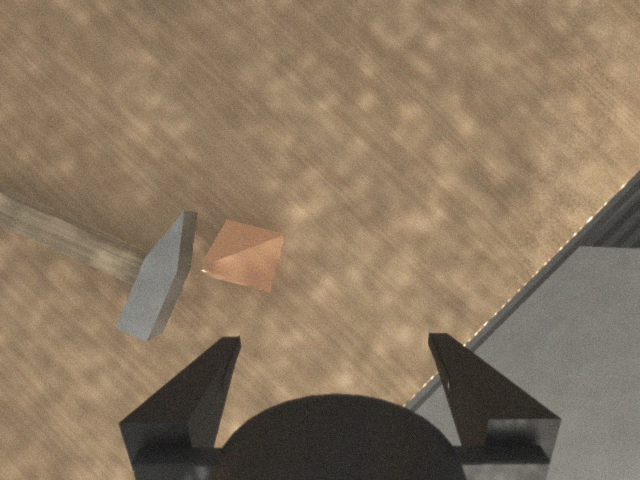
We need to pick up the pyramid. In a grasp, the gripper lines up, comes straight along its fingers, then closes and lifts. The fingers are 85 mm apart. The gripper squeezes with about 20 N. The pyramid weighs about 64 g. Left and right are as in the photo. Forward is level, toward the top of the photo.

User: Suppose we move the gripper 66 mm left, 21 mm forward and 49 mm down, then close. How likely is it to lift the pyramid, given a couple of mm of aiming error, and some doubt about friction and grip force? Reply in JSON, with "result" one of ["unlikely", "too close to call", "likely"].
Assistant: {"result": "too close to call"}

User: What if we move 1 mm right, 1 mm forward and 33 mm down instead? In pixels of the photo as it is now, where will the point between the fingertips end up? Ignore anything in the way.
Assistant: [334, 319]

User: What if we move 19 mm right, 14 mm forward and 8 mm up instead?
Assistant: [377, 312]

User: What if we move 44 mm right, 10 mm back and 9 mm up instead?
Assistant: [438, 370]

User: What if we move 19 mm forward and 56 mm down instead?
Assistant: [333, 282]

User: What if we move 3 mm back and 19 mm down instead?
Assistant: [333, 334]

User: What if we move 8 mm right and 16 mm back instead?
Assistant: [350, 375]

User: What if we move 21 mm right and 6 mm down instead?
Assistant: [377, 336]

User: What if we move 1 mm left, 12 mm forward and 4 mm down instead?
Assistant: [332, 310]
